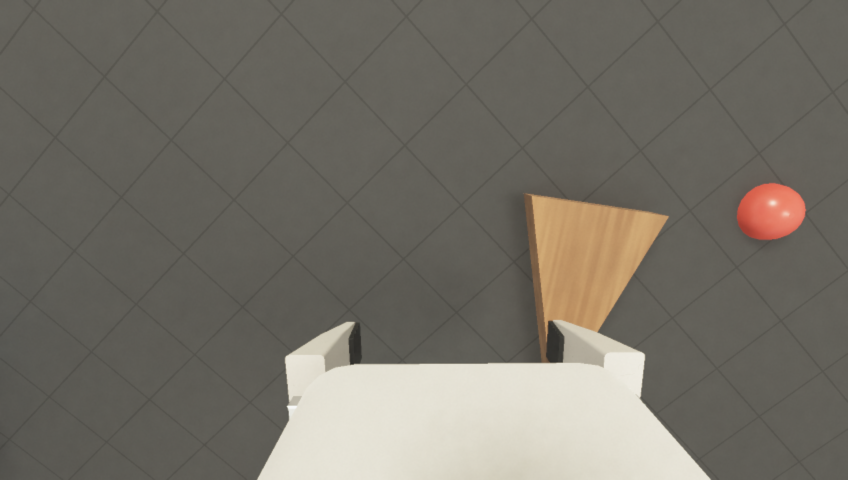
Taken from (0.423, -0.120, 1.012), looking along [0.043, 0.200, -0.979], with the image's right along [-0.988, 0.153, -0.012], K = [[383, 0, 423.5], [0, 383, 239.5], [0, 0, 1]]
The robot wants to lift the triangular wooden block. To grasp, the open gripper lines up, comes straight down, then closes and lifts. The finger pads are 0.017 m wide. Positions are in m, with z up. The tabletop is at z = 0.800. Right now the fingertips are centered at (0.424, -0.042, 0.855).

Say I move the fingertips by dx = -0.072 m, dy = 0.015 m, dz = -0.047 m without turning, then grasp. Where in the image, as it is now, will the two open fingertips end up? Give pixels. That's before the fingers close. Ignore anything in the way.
(505, 309) and (652, 308)

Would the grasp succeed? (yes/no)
yes

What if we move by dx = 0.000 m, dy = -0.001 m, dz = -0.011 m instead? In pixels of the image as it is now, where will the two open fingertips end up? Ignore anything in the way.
(364, 326) and (539, 325)

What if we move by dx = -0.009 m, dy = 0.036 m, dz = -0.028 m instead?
(399, 376) and (553, 375)
